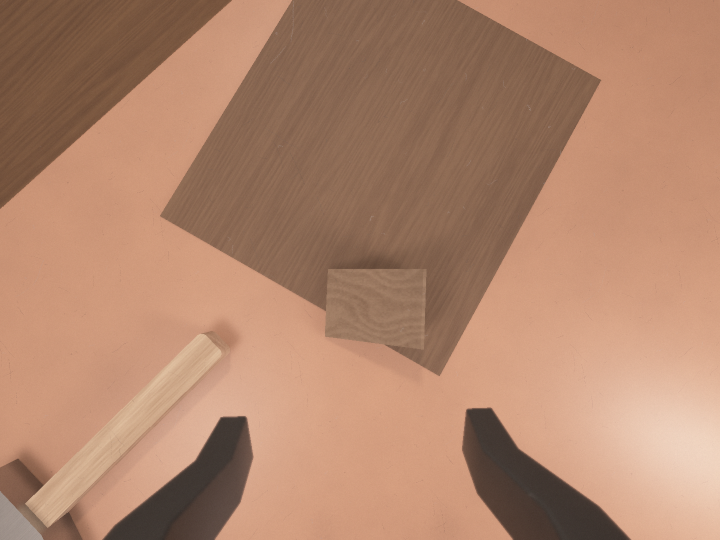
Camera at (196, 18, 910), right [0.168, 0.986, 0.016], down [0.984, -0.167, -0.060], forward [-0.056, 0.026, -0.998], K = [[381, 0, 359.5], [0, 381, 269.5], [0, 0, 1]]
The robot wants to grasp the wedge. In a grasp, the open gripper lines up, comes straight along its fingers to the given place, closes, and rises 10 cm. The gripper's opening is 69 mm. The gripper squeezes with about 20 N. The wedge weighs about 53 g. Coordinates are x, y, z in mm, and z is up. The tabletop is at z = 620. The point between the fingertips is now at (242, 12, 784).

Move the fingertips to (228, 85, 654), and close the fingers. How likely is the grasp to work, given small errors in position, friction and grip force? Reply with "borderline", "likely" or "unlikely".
unlikely

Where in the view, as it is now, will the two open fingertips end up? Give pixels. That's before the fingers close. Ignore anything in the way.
(408, 323) and (510, 320)

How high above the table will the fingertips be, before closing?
34 mm

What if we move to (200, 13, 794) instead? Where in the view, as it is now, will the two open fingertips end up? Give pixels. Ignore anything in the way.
(225, 310) and (453, 303)

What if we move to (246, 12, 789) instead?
(248, 457) and (470, 449)
